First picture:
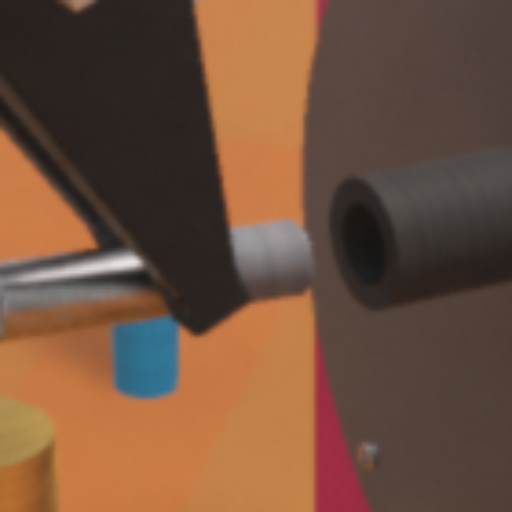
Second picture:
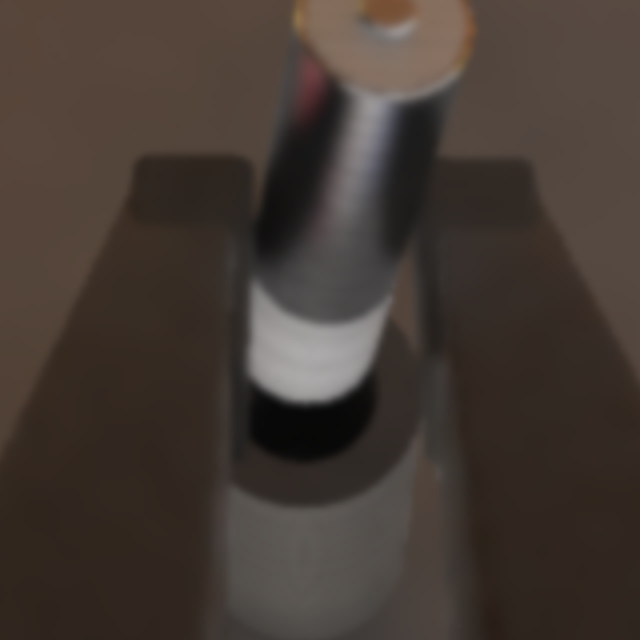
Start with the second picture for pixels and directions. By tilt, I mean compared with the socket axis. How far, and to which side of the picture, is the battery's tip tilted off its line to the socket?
6° to the left
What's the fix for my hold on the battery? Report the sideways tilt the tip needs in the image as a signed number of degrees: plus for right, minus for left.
6°
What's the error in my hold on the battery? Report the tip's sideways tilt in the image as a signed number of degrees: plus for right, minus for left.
-6°
